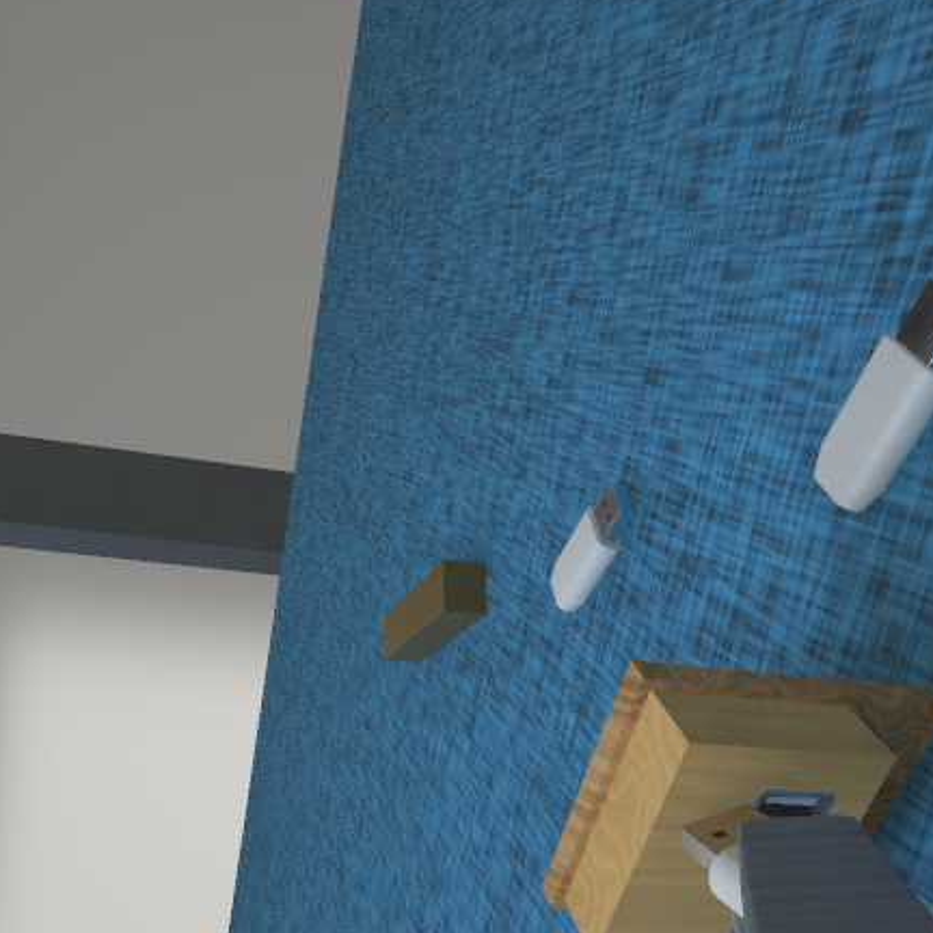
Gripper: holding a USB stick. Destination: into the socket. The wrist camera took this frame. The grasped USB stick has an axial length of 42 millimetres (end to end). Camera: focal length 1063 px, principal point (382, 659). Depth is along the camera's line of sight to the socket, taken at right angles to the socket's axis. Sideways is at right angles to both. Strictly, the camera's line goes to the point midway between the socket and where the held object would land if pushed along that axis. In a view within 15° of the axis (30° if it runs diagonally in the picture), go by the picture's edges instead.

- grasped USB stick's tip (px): (715, 827)
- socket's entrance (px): (791, 808)
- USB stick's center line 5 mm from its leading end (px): (733, 840)
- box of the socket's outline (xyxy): [752, 794, 831, 822]
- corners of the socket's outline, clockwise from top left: (764, 794), (831, 797), (818, 822), (752, 819)
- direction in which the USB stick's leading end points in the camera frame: [-0.27, -0.26, 0.93]
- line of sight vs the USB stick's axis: 41 deg
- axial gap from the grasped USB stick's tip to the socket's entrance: 4 mm
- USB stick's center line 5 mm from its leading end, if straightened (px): (730, 848)
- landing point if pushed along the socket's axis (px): (704, 811)
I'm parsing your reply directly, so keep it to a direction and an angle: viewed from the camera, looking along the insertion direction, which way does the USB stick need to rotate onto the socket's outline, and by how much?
clockwise 20°
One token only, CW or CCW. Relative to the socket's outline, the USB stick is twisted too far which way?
CCW
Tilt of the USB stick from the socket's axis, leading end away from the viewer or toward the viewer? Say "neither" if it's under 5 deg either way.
away
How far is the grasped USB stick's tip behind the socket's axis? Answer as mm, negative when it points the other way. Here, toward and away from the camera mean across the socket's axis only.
-11
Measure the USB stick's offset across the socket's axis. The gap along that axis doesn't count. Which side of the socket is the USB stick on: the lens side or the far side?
the lens side
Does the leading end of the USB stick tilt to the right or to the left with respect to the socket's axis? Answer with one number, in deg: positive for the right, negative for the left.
-14
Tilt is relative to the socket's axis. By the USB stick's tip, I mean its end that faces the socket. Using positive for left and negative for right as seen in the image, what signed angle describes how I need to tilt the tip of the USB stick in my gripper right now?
-14°
